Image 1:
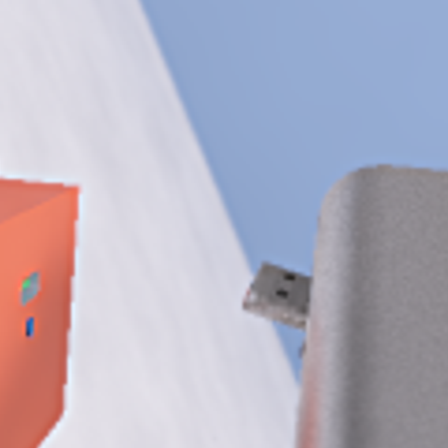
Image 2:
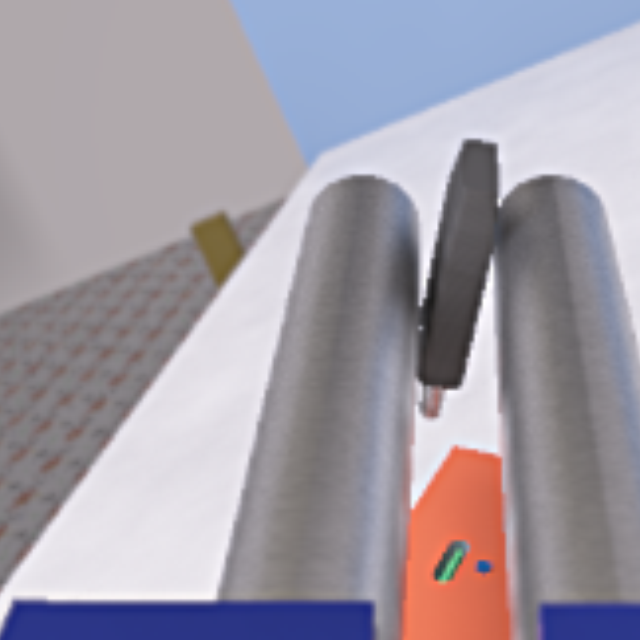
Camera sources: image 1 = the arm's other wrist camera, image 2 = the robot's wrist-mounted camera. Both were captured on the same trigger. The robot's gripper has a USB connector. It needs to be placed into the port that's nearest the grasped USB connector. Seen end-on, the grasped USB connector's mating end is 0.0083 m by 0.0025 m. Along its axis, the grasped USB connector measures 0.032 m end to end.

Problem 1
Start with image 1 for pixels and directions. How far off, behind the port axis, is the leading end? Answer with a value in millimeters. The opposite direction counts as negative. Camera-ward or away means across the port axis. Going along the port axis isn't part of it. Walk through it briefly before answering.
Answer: Image 1: leading end at (252, 285), port at (30, 287)
Image 2: leading end at (430, 397), port at (451, 560)
Let g be the gap along the axis, d the offset away from image 1's camera, and s the offset downward in image 1
s ≈ -2.4 mm
In image 1 it looks 21.9 mm out along the axis: 0.98 g + 0.2 d = 21.9
In image 2 it looks -2.5 mm across the axis (right is positive): 0.5 d + 0.87 s = -2.5
Solving: g = 22.5 mm, d = -0.8 mm
Final answer: -0.8
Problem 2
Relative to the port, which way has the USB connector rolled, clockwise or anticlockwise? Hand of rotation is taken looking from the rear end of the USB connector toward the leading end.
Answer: anticlockwise
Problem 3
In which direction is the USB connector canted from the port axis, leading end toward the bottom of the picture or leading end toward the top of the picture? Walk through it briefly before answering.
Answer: Leading end at (252, 285)
10 mm back along its center line: (345, 316)
If it were straight, that would be at (349, 294)
The difference has a component of 21.9 px toward the bottom of the picture
At about 9.8 px/mm, that's 21.9 / 9.8 = 2.2 mm
Its rear end leans asin(2.2 / 10) = 13° that way, so its leading end points toward the top of the picture
Final answer: up
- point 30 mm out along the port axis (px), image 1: (322, 315)
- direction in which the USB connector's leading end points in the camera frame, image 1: [-0.95, -0.32, 0.02]
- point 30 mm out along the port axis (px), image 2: (452, 342)
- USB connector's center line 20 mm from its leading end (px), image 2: (460, 257)
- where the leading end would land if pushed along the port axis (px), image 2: (430, 558)
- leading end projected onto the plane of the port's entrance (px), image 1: (31, 263)
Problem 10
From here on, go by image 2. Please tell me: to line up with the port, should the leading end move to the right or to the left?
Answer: right
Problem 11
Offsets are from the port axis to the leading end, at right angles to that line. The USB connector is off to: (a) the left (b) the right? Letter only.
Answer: a
